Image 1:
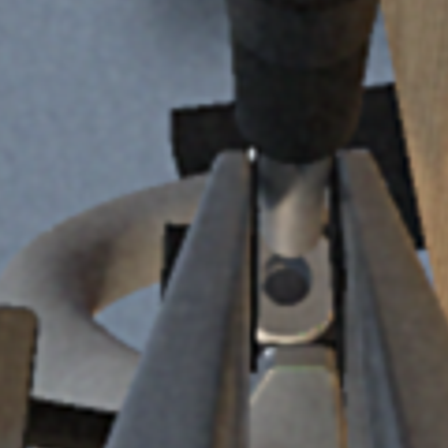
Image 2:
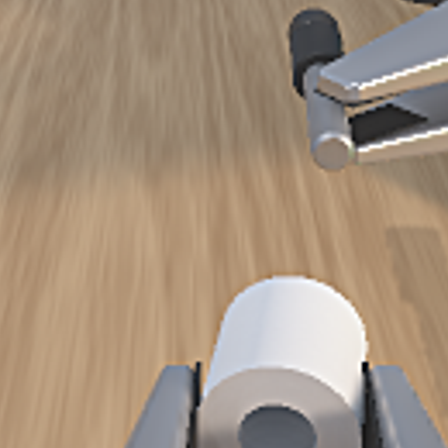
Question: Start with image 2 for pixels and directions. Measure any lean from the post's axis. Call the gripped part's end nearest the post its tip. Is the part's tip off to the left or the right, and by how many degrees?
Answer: The right, 7°

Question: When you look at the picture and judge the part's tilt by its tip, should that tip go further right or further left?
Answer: The tip should go further left.

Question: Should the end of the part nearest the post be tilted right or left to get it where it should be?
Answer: left

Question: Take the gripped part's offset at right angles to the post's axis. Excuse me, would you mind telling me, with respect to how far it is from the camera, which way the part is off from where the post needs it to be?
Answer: Too near the camera

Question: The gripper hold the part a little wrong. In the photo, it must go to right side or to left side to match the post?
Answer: Right side

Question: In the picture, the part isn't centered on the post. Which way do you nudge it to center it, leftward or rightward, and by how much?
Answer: Rightward, 9 mm
